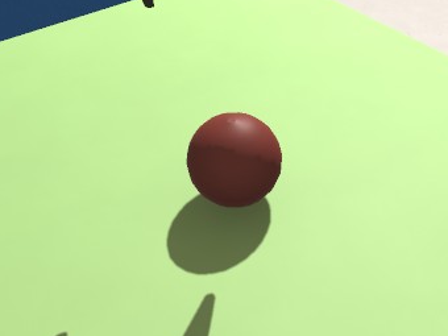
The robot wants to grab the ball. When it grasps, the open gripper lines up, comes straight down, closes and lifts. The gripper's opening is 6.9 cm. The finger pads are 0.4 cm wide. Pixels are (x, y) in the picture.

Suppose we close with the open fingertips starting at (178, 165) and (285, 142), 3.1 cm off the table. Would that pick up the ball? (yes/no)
yes
